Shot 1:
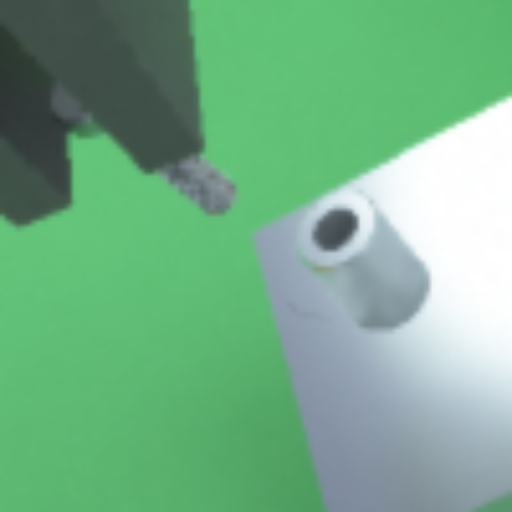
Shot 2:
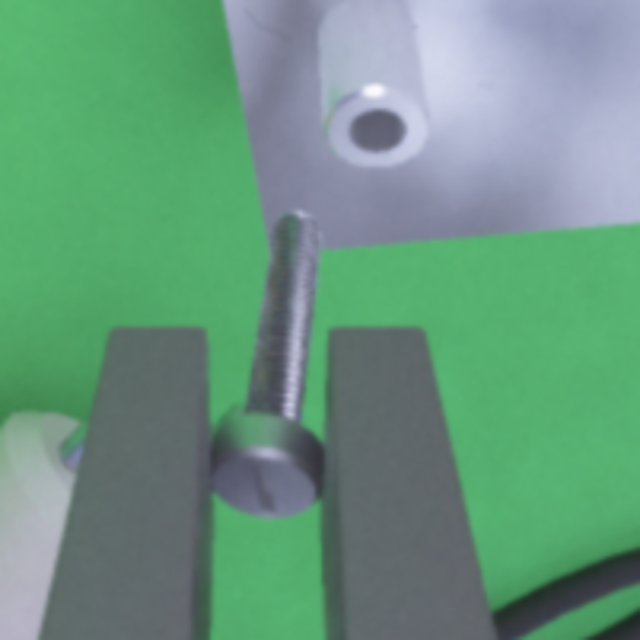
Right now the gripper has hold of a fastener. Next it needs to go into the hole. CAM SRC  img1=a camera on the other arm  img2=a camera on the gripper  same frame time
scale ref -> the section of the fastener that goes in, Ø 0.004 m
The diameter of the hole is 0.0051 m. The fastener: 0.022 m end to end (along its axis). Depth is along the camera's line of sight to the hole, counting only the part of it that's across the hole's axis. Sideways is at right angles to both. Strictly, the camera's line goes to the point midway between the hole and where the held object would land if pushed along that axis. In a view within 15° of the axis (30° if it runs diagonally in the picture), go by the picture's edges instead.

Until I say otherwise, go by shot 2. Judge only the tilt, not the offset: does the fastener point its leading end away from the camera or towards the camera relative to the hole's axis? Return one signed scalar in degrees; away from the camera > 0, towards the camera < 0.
0
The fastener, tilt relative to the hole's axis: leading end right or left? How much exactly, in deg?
7° right
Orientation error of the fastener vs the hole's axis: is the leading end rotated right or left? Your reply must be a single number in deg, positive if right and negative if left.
7
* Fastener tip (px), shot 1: (221, 198)
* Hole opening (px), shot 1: (335, 228)
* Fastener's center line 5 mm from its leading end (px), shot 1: (191, 174)
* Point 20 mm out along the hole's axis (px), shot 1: (241, 120)
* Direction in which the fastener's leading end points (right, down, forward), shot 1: [0.55, 0.39, 0.74]
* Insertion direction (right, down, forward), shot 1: [0.44, 0.45, 0.78]
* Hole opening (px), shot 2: (377, 131)
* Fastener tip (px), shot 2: (298, 227)
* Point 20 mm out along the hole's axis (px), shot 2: (398, 322)
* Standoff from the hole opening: 10.9 mm
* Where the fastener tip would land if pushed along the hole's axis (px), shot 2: (295, 131)
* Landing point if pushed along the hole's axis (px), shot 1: (273, 253)
